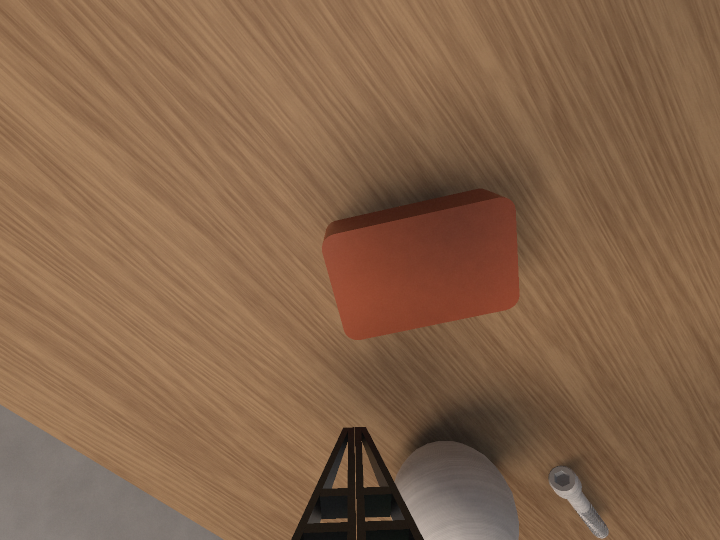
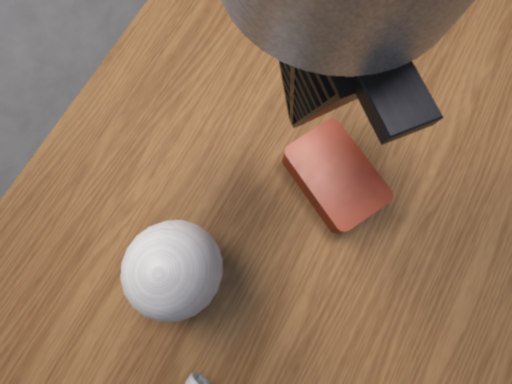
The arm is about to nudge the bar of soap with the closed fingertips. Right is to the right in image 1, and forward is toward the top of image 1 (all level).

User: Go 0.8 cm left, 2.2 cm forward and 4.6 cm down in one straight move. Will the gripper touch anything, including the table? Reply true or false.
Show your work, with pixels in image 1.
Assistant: Path of the gripper's tip: (354, 431) to (333, 307)
Height above the table: 8.1 cm to 3.5 cm
Nothing is in the way.
Answer: false
